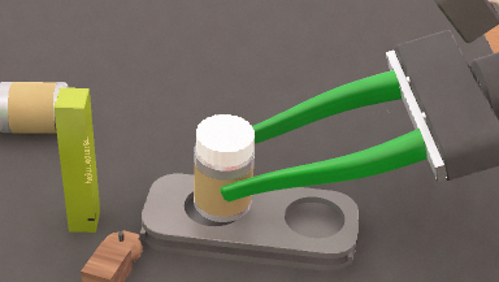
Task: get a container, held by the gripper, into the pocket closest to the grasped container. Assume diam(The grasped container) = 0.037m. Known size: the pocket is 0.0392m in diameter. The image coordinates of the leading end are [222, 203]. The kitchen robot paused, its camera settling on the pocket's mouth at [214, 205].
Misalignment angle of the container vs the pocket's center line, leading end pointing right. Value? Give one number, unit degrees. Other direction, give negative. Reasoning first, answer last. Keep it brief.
Leading end at [222, 203]
50 mm back along its center line: [224, 145]
If it were straight, that would be at [224, 142]
The difference has a component of 0.8 px right
At about 1.65 px/mm, that's 0.8 / 1.65 = 0.5 mm
Its top leans asin(0.5 / 50) = 1° that way, so its leading end points left
Final answer: -1
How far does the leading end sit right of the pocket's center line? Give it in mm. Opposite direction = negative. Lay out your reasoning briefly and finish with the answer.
Leading end at [222, 203], pocket at [214, 205]
Gap along the axis ≈ 1.3 mm
Pushed straight in, it lands at [222, 205]
Its miss has a component of 7.9 px right
Scale that way ≈ 1.55 px/mm
Offset = 7.9 / 1.55 = 5.1 mm
Final answer: 5.1
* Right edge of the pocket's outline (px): [244, 206]
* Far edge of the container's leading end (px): [222, 185]
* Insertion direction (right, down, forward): [-0.07, 0.79, 0.61]
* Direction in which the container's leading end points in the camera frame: [-0.08, 0.75, 0.66]
